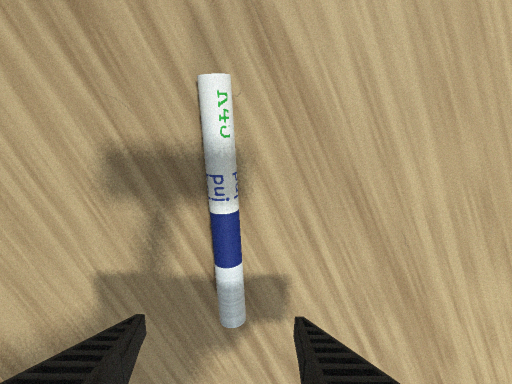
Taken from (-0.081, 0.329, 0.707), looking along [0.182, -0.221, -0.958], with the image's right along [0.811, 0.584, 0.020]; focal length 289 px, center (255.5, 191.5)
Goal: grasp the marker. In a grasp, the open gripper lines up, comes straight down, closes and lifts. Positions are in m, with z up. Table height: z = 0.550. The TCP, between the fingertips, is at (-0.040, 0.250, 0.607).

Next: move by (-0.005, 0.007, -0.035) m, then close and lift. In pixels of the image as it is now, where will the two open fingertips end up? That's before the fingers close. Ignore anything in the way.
(167, 263) and (285, 265)

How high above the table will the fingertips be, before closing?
0.022 m

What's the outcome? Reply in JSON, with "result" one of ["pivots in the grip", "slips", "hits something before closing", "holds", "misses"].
{"result": "misses"}

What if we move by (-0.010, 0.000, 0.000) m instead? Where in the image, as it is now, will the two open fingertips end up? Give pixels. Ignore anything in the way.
(125, 313) and (275, 315)

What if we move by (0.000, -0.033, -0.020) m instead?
(126, 340) and (249, 341)

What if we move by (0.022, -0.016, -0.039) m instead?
(189, 312) and (297, 313)
